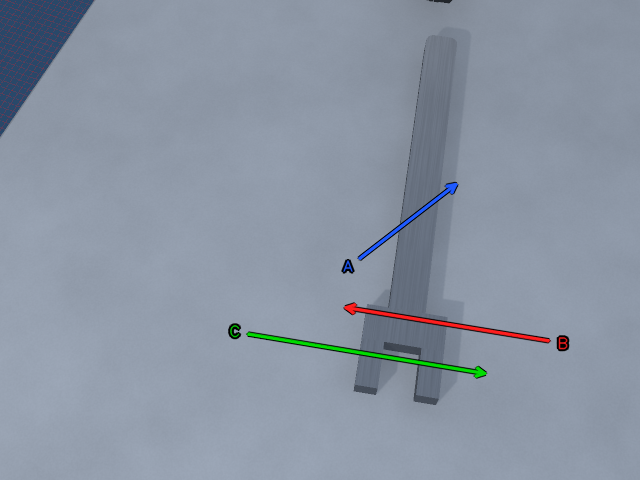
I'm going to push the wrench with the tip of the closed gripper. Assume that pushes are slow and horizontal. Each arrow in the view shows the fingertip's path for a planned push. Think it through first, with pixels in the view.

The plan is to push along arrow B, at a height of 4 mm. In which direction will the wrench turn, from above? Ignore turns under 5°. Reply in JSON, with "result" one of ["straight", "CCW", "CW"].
Center of mass: (418, 215)
Path: (548, 340) to (346, 307)
Looking along the push, its line passes 49 mm left of the center of mass.
Pushing on the left turns it clockwise.
Answer: {"result": "CW"}
